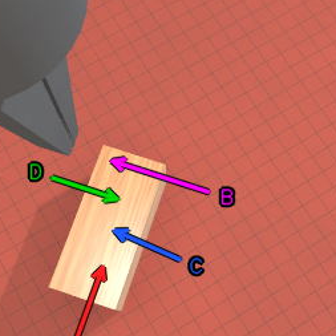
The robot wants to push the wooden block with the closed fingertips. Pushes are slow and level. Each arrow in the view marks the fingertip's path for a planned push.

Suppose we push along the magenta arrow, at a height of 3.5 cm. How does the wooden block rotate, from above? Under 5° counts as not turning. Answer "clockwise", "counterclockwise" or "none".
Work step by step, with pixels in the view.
The push goes from (208, 191) to (112, 161).
In the view, it goes mostly left.
The center of mass is at (112, 229). Projected to the push's height, it's at (109, 225).
The push's line passes above the center of mass.
Pushing left, above the center of mass, turns it counterclockwise.
Answer: counterclockwise
